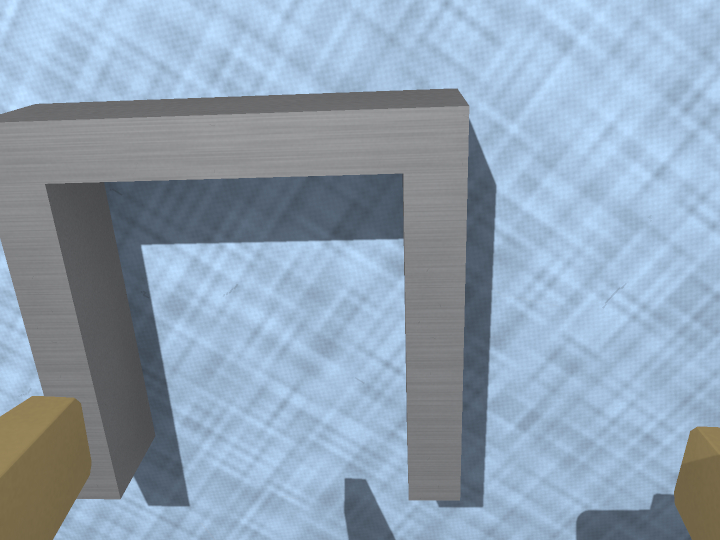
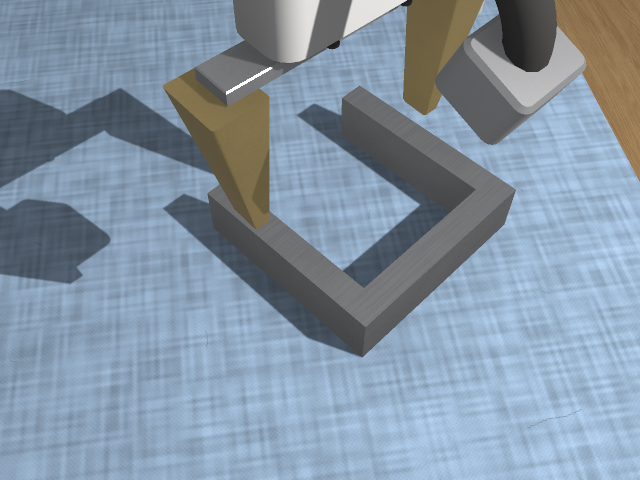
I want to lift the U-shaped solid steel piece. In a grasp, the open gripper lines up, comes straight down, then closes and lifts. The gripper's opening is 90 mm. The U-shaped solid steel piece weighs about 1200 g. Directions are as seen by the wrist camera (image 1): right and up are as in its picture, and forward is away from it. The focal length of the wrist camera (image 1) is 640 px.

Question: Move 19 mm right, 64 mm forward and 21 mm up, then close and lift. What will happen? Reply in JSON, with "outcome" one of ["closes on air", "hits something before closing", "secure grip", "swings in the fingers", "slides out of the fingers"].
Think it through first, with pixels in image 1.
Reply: Open fingertips: (270, 286) and (631, 300)
Their height above the table: 37 mm
Way in: clear.
Between the pads: nothing. They close 5 mm short of it.
Answer: {"outcome": "closes on air"}
